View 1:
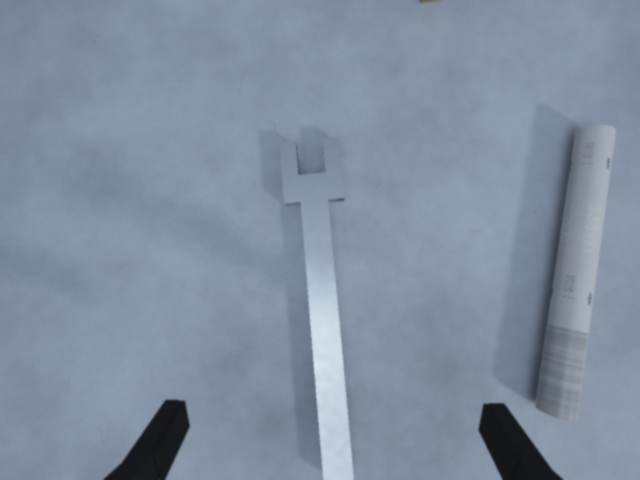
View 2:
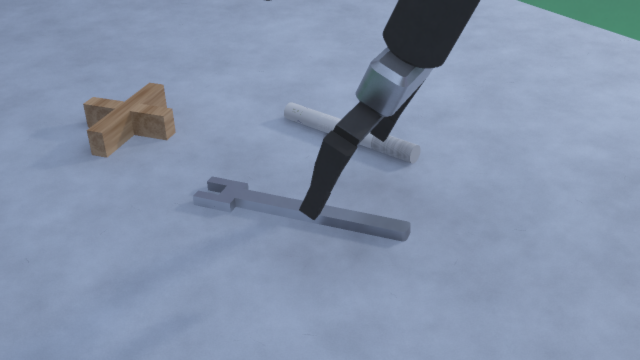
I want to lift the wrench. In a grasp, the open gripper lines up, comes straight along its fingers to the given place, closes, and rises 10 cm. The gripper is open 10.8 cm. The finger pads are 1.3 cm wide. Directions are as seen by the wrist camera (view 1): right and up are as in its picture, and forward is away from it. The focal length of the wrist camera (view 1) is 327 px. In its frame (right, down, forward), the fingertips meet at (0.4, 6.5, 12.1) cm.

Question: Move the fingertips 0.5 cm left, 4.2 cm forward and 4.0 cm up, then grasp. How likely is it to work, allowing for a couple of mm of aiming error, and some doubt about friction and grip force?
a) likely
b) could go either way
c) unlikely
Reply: b
